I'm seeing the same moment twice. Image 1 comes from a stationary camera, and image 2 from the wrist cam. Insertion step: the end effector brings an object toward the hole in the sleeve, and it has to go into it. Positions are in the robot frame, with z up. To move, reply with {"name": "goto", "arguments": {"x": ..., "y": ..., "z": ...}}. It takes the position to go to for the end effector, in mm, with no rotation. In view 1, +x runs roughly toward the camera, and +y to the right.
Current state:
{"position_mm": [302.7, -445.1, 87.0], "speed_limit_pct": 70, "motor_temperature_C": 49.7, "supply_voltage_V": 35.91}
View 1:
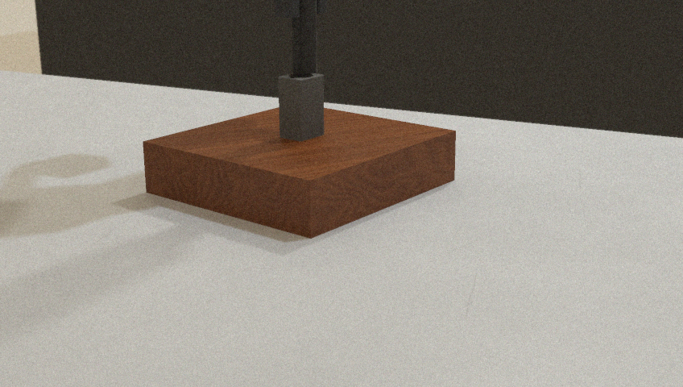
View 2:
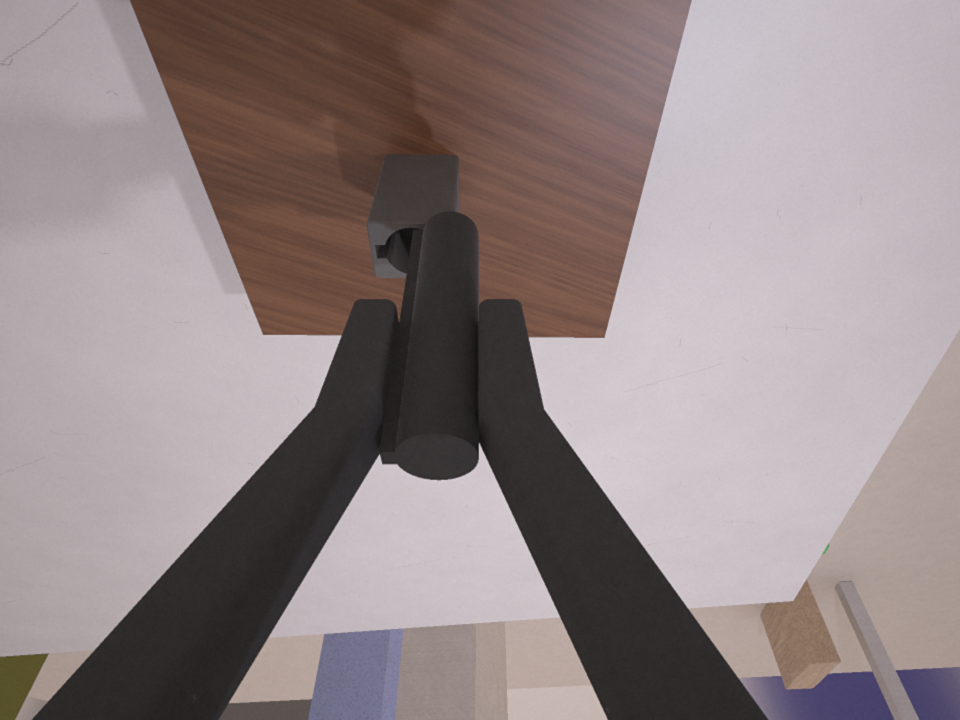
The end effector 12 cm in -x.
{"name": "goto", "arguments": {"x": 182.7, "y": -445.1, "z": 87.0}}
